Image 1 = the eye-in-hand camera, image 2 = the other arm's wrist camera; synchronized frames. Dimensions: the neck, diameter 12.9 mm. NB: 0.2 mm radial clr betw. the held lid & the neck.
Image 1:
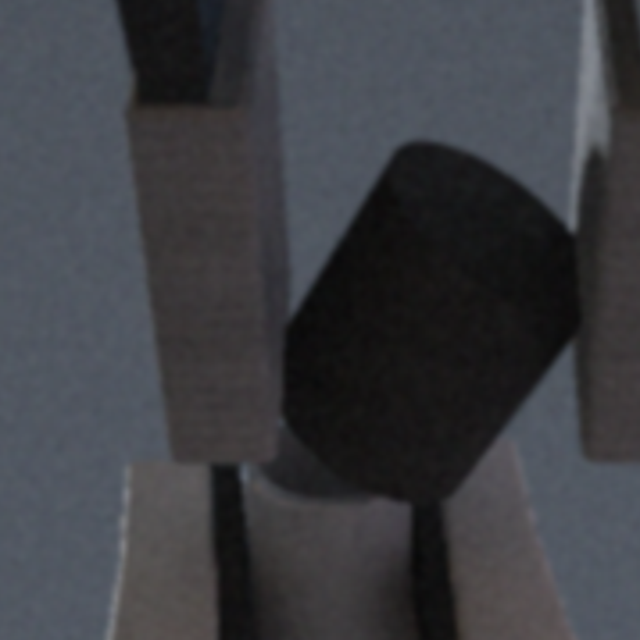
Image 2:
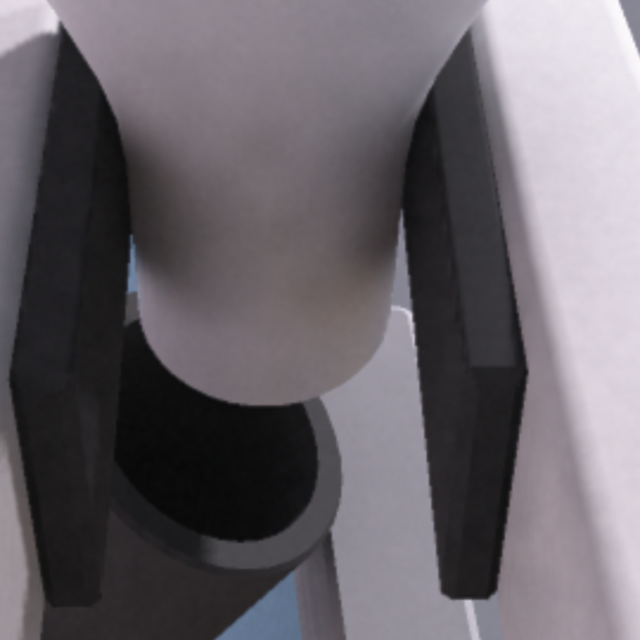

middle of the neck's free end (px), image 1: (325, 455)
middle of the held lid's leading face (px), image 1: (365, 421)
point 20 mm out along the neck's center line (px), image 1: (312, 212)
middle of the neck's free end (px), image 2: (265, 300)
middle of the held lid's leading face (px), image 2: (209, 422)
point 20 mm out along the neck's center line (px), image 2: (264, 501)
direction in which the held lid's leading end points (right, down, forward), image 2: [0.53, -0.65, -0.54]
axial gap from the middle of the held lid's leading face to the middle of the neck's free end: 5.5 mm
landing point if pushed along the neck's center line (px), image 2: (207, 361)
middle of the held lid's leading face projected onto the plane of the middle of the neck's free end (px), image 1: (367, 482)
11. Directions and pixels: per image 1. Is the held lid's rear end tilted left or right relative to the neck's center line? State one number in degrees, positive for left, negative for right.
-31
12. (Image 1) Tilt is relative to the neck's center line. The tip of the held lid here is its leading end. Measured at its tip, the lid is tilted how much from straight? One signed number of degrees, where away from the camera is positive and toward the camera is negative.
+2°
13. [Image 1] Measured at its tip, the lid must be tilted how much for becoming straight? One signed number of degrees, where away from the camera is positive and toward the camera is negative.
-2°
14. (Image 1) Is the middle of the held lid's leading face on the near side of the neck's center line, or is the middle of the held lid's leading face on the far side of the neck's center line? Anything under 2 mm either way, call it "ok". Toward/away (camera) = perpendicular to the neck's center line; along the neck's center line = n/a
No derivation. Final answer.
near side
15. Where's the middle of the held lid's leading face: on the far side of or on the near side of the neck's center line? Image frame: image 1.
near side
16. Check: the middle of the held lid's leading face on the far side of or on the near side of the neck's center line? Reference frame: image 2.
near side
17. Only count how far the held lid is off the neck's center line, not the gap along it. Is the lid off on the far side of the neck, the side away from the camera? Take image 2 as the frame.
No
